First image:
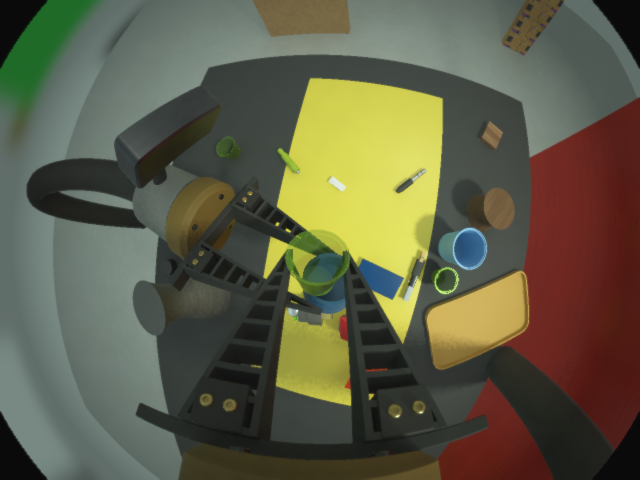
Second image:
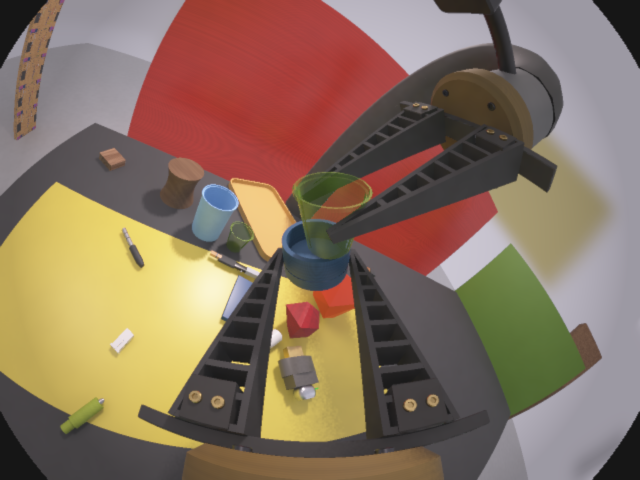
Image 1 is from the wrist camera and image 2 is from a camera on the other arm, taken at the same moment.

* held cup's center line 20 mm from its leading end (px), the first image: (317, 266)
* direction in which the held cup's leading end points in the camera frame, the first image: [-0.03, 0.56, 0.83]
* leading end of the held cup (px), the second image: (329, 243)
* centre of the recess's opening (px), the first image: (331, 277)
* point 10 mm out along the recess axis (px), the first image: (332, 271)
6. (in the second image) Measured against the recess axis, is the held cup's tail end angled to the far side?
no
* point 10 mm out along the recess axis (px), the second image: (316, 223)
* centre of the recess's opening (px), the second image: (316, 238)
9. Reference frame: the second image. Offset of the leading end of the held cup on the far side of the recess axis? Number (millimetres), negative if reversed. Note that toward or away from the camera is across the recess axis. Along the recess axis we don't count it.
-8
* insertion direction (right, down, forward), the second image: [-0.02, 0.78, 0.62]
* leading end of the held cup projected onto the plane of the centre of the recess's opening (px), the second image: (329, 247)
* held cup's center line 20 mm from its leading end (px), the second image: (331, 212)
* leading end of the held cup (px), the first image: (316, 280)
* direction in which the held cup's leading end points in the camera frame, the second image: [-0.02, 0.76, 0.65]
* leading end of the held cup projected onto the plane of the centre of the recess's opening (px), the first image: (316, 281)
